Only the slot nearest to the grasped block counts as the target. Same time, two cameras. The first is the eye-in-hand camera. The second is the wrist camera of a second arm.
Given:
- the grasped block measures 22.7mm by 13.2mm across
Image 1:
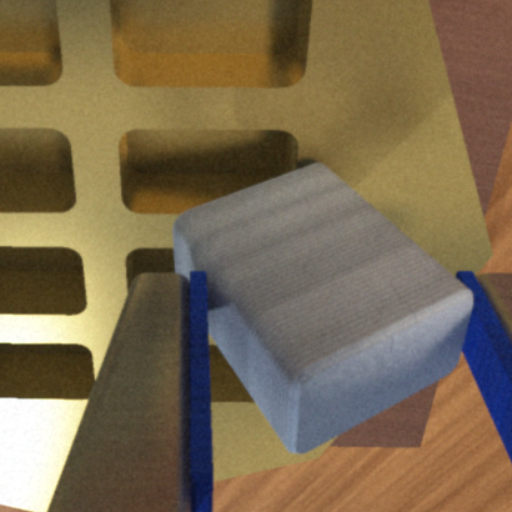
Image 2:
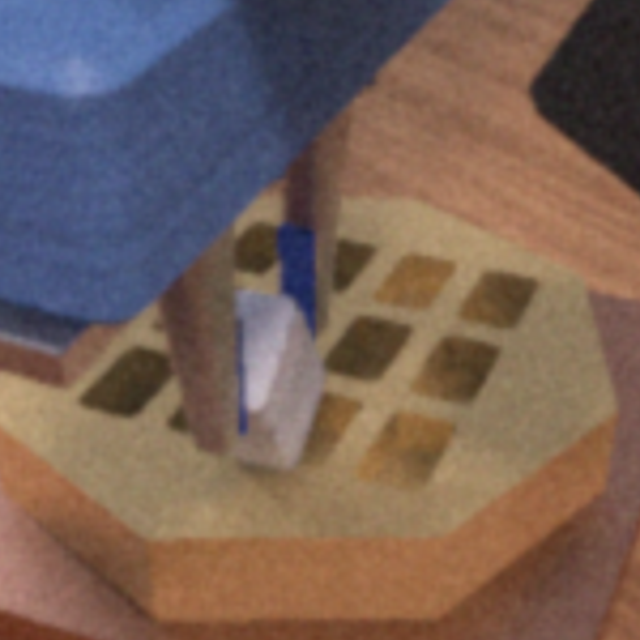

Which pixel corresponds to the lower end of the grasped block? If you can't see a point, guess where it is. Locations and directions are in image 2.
[281, 414]
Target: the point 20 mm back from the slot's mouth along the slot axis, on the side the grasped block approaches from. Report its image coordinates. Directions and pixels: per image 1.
[209, 282]
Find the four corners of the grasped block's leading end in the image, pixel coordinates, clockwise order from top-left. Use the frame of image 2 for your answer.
[270, 361], [326, 372], [292, 470], [235, 457]
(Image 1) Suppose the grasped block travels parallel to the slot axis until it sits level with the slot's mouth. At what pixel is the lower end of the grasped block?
[247, 195]
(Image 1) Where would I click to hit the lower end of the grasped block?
[250, 223]
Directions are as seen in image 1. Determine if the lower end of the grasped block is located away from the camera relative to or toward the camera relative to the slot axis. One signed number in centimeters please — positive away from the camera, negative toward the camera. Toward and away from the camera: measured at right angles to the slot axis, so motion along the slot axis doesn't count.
0.41
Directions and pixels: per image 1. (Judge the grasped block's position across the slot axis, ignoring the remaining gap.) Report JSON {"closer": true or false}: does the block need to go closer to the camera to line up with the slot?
{"closer": true}
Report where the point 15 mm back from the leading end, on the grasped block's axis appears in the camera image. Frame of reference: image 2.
[261, 377]
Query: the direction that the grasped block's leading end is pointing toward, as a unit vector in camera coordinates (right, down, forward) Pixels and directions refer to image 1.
[-0.45, -0.45, 0.77]
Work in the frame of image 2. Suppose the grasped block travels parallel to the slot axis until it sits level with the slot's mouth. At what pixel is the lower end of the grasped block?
[282, 437]
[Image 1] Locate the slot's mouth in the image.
[207, 173]
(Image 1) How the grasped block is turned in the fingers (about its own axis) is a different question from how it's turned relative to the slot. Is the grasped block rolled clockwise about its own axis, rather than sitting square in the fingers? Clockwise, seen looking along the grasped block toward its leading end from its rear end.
no
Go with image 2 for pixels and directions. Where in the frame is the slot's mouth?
[311, 425]
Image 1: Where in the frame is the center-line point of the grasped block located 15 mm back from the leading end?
[320, 300]
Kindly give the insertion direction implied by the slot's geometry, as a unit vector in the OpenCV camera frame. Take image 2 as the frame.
[-0.01, 0.75, 0.67]
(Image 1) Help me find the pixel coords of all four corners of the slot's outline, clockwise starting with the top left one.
[117, 128], [300, 130], [291, 215], [122, 213]
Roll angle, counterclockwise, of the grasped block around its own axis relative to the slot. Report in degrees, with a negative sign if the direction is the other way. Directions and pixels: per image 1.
3
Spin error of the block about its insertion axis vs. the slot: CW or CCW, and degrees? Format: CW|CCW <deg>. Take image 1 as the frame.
CCW 3
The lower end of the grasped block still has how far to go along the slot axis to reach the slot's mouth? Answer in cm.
0.57 cm
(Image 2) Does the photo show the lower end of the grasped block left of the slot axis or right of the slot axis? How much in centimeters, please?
left, 0.58 cm
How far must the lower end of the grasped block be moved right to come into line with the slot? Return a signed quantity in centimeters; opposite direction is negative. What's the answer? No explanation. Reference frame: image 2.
0.58
